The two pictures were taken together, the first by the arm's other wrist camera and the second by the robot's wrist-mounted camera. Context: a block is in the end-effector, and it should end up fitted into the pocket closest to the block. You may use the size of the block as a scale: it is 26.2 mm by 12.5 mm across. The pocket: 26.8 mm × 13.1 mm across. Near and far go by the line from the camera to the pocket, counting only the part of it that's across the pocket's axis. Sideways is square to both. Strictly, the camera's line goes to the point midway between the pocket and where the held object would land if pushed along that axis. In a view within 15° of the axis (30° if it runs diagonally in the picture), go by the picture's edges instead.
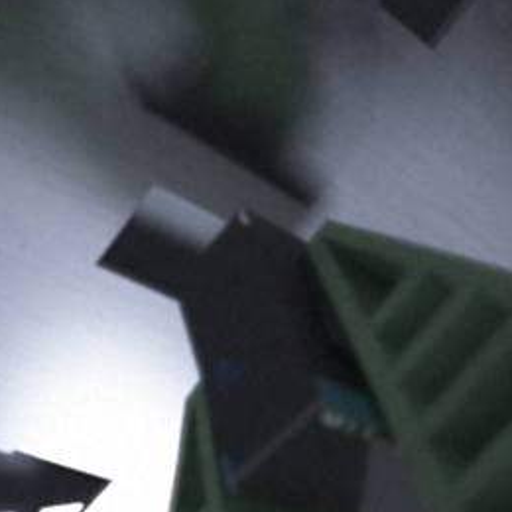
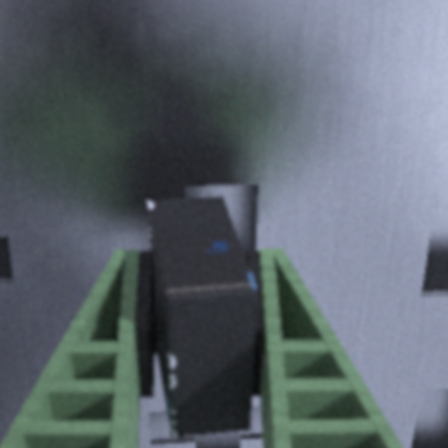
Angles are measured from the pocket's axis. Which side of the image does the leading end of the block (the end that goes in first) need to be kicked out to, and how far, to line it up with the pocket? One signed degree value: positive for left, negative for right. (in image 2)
-4°
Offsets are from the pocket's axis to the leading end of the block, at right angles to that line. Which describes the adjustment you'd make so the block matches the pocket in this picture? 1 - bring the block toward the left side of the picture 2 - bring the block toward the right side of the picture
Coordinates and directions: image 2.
2
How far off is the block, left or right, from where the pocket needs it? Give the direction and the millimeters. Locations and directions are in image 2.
6.6 mm left
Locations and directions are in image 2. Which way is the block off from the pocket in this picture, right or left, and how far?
Left, 6.6 mm
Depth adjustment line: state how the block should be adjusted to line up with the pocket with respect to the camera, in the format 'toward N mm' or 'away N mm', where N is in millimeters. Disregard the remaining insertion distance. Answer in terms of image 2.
away 4.6 mm
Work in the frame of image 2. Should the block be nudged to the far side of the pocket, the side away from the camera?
Yes
